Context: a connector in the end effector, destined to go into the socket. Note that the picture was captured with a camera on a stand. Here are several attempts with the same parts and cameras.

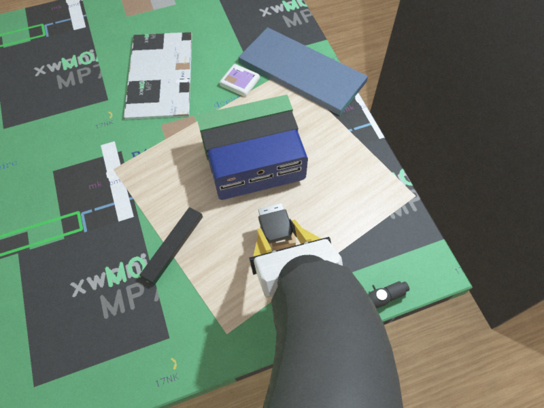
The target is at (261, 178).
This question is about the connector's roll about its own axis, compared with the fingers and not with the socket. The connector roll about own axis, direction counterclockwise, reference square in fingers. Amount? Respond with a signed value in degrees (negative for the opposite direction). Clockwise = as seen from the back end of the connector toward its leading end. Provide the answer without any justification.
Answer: 0
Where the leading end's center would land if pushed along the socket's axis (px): (261, 178)
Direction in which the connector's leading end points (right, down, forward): [-0.27, -0.85, 0.45]

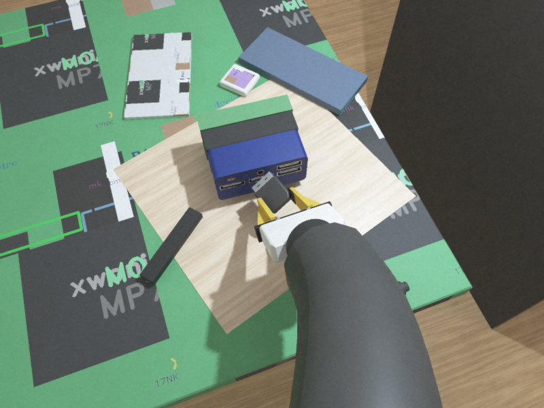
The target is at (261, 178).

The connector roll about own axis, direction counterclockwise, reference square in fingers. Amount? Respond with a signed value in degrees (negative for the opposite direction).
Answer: +26
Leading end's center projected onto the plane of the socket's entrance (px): (259, 175)
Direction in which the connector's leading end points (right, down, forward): [-0.57, -0.71, 0.41]

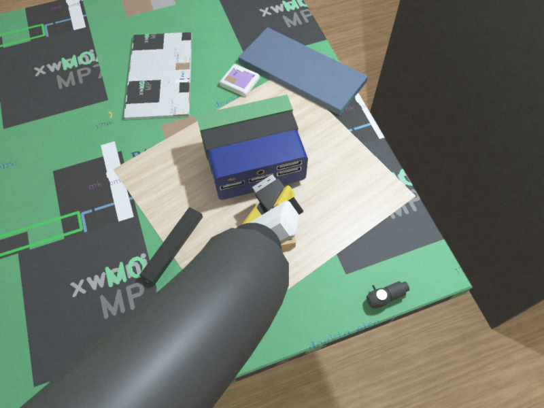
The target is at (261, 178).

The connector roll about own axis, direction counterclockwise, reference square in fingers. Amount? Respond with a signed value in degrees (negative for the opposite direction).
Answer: -25
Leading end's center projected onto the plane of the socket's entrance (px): (260, 174)
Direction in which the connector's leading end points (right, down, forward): [-0.55, -0.73, 0.41]

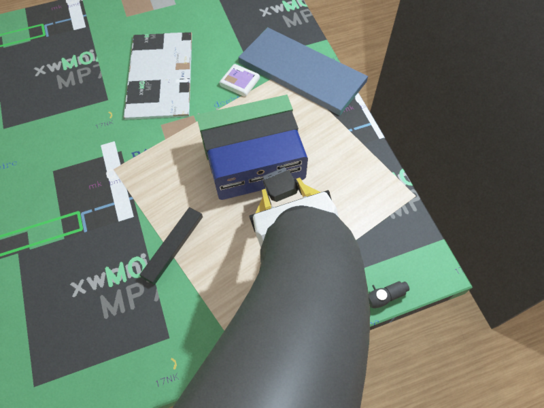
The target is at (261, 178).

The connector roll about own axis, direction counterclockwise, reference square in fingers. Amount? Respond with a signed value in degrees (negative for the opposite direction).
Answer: +1
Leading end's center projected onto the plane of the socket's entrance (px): (273, 170)
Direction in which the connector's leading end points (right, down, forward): [-0.30, -0.62, 0.73]

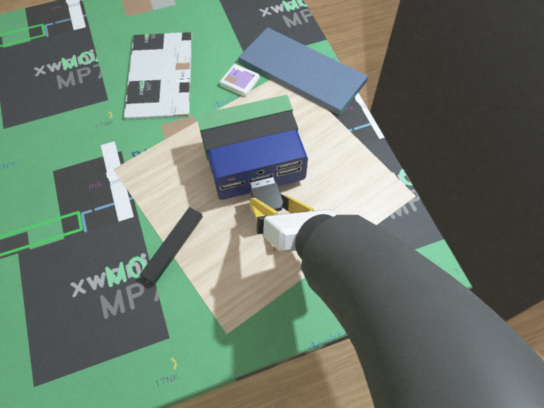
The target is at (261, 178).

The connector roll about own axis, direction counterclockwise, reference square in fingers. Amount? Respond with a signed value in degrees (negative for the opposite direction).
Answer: +18
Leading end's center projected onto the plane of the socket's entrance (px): (260, 178)
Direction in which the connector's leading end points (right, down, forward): [-0.27, -0.85, 0.45]

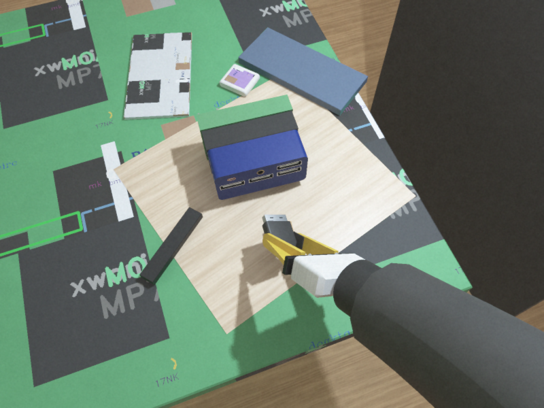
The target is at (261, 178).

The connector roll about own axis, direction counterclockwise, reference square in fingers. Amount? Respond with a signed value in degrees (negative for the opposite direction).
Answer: 0
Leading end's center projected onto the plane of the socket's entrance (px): (260, 174)
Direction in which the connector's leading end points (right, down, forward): [-0.27, -0.85, 0.45]
